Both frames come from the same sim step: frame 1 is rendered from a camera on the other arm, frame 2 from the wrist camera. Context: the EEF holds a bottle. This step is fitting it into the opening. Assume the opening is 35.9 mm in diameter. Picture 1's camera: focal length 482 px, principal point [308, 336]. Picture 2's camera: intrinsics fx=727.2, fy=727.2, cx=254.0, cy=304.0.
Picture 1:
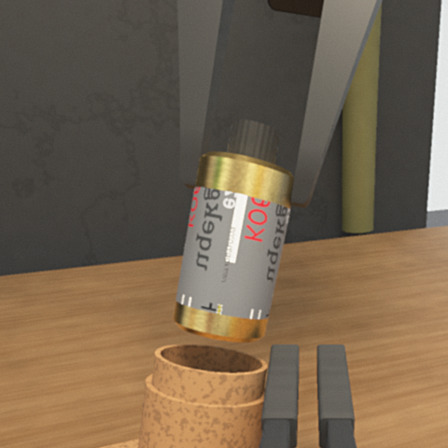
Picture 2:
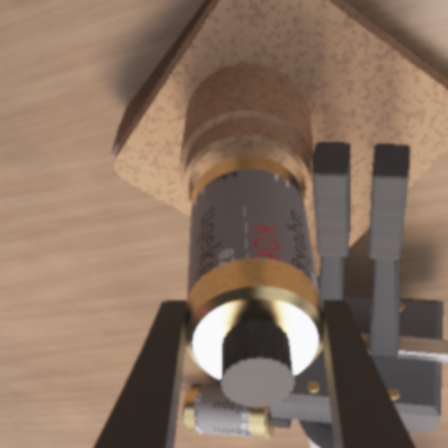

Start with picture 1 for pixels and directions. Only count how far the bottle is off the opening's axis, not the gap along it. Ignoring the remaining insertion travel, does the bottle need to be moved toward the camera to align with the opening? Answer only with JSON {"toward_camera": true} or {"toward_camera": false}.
{"toward_camera": true}
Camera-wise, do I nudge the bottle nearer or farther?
nearer
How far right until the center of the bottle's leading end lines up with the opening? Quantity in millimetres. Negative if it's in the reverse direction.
-1
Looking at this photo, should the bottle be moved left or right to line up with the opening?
It should be moved left.
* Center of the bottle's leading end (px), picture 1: [218, 331]
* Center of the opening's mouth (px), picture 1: [212, 358]
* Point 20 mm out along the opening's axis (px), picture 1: [220, 302]
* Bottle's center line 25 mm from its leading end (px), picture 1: [231, 262]
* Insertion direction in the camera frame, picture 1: [-0.17, 0.97, 0.17]
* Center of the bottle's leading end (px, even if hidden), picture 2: [247, 201]
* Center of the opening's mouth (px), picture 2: [247, 191]
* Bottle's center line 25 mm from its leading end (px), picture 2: [250, 254]
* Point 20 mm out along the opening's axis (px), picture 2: [246, 232]
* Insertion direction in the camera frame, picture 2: [0.00, -0.69, 0.73]
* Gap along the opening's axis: 9 mm
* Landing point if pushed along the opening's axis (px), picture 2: [247, 183]
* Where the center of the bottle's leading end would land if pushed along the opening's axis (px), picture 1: [215, 356]
